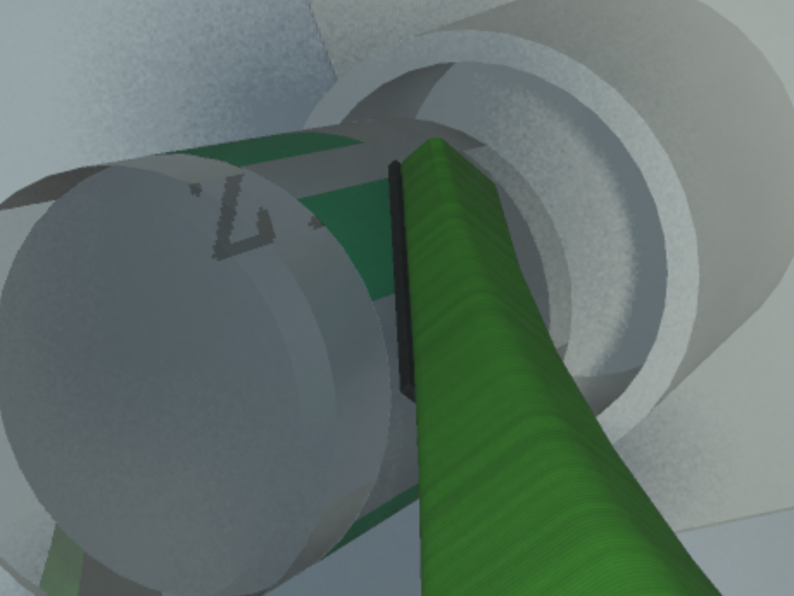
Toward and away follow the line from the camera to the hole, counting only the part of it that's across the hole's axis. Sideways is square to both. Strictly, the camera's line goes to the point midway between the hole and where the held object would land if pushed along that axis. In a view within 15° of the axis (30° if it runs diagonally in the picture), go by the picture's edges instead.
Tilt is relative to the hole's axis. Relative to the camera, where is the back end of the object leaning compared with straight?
Toward the camera
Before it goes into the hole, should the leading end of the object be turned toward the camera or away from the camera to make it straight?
toward
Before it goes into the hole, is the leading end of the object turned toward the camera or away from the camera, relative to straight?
away
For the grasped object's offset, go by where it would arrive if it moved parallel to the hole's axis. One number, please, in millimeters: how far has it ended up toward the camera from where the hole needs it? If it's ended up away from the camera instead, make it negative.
-1 mm
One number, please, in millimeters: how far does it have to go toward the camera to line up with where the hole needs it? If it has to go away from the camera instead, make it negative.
+1 mm
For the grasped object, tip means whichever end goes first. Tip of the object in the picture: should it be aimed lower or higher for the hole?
higher
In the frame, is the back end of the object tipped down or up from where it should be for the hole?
up
